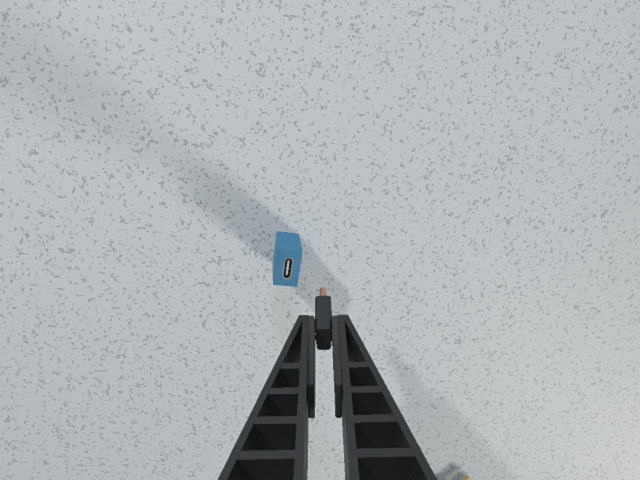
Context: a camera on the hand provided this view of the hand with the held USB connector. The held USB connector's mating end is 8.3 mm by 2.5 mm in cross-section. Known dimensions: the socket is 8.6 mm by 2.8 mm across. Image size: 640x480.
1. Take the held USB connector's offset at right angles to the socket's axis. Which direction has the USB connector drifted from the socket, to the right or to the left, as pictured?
It has drifted to the right.

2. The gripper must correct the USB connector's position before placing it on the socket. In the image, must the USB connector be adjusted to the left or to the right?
To the left

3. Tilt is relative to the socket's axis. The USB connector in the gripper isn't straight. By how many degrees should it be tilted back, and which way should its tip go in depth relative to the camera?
10.1°, tip away from the camera

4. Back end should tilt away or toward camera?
toward

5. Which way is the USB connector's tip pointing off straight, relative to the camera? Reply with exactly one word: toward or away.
toward

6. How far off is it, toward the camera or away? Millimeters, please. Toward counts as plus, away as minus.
-9.1 mm

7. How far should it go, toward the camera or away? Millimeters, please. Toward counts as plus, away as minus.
+9.1 mm

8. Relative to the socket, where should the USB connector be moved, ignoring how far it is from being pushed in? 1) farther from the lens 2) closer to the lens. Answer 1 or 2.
2

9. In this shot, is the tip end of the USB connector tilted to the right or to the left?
It's tilted to the right.

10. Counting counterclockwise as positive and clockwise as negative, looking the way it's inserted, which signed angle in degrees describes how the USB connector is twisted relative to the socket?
10.7°
